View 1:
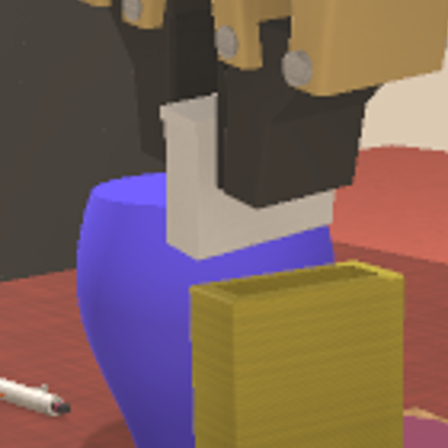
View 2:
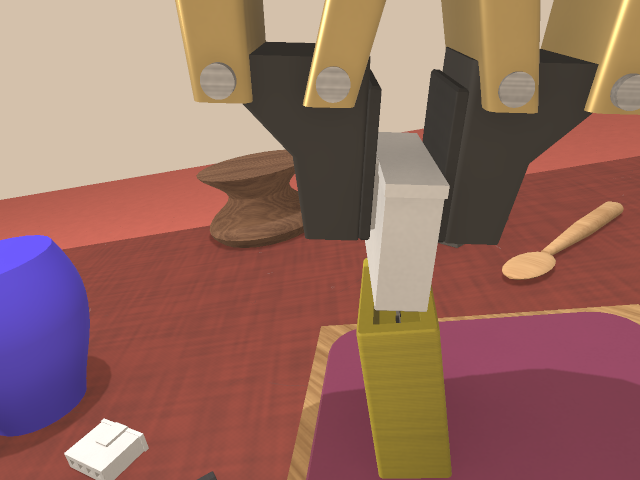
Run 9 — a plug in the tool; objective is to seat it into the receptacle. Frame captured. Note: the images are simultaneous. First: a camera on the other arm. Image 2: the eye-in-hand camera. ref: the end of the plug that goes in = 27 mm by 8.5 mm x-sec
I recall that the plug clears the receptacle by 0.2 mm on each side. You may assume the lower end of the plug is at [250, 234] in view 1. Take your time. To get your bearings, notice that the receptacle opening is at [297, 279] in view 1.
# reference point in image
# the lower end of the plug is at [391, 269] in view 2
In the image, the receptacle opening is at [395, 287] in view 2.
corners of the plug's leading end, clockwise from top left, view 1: [166, 244], [299, 208], [332, 224], [197, 262]
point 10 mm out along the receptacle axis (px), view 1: [297, 219]
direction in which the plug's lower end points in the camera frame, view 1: [-0.02, 0.87, 0.49]
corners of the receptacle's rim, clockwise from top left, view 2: [375, 261], [413, 258], [421, 321], [372, 324]
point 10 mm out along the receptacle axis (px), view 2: [390, 244]
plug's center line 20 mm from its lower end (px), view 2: [402, 168]
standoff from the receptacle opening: 8.7 mm
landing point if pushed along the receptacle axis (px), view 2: [396, 309]
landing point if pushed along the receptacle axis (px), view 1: [251, 287]
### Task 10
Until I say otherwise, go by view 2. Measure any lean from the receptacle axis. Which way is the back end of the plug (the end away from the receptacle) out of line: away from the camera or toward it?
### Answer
Toward it
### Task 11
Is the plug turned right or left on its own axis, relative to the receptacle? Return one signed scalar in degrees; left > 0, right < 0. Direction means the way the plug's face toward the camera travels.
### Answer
-6
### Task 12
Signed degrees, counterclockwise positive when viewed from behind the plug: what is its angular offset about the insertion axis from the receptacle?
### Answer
+6
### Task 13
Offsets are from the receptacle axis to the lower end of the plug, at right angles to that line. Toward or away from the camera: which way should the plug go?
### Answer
Away from the camera
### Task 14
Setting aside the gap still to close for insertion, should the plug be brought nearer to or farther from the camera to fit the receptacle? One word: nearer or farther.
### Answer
farther
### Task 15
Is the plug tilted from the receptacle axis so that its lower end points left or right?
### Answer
left
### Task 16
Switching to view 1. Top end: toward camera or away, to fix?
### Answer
away
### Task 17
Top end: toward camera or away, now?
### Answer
toward
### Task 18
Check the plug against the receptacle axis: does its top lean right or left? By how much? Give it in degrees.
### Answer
right, 3 degrees
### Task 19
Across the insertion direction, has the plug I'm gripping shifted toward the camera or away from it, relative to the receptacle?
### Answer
It has shifted toward the camera.
